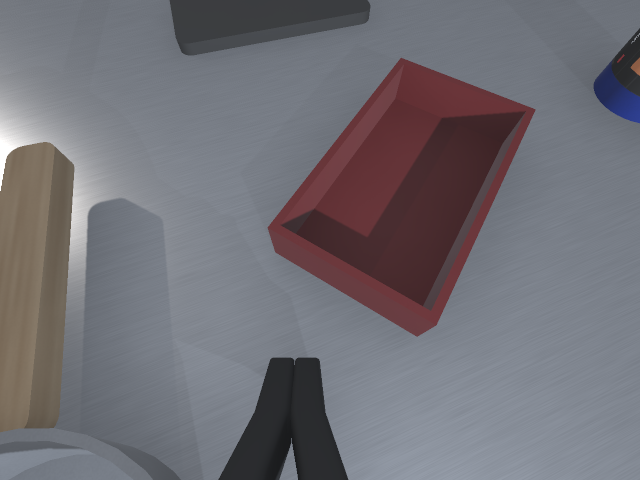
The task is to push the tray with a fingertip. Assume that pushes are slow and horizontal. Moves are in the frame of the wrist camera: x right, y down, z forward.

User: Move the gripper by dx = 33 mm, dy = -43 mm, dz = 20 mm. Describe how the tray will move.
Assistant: It slides along with almost no turn.
